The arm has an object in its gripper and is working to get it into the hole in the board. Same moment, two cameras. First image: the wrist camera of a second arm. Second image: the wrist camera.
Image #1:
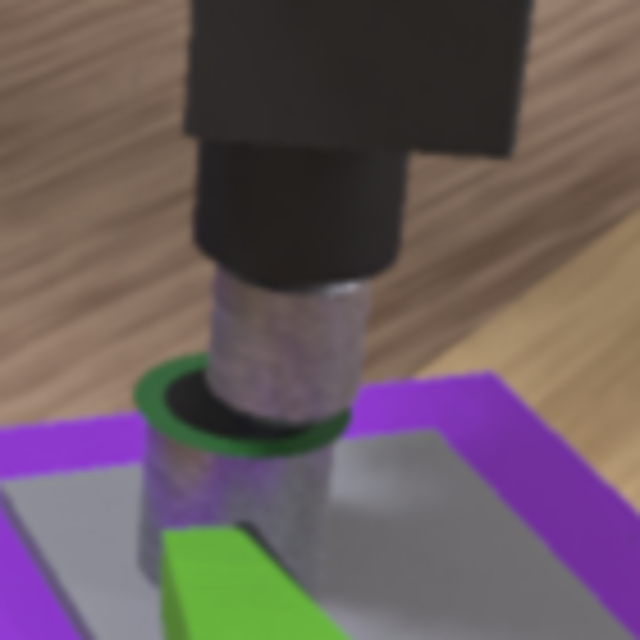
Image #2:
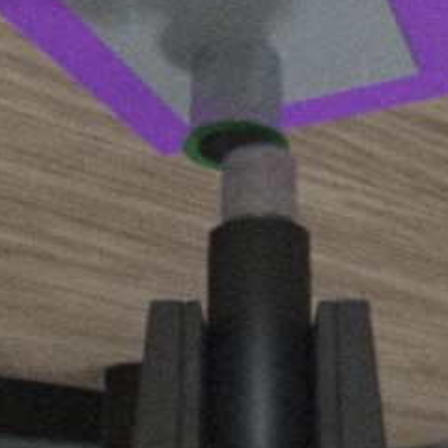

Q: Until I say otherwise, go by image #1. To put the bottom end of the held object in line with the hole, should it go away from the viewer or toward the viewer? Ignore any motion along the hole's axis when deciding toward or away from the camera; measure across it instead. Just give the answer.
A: away
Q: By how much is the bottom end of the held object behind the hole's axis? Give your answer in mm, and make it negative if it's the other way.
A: -3.5
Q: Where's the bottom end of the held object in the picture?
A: (280, 401)
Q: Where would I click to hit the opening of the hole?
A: (241, 403)
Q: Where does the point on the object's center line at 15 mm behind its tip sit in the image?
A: (295, 228)
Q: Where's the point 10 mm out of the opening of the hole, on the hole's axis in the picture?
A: (250, 291)
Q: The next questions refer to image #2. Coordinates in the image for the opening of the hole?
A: (236, 148)
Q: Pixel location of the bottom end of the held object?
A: (259, 153)
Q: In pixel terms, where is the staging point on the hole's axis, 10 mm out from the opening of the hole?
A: (235, 206)
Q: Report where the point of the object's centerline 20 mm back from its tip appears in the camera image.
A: (259, 275)
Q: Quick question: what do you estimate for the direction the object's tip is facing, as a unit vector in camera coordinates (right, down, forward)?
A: [0.00, -0.96, 0.27]
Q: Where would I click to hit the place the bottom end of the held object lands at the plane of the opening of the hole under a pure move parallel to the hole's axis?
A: (259, 139)
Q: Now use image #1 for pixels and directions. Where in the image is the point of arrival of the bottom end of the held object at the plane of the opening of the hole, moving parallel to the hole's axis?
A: (277, 429)
